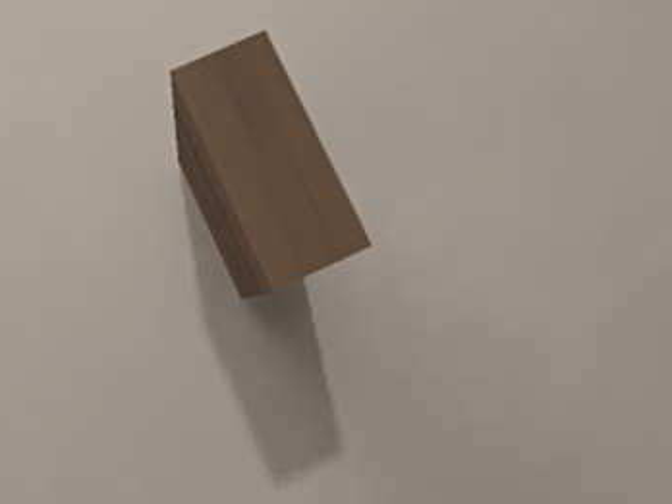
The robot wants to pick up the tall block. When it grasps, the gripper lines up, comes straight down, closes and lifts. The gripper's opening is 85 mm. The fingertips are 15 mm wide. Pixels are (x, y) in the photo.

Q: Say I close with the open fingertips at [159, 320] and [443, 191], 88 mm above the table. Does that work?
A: Yes
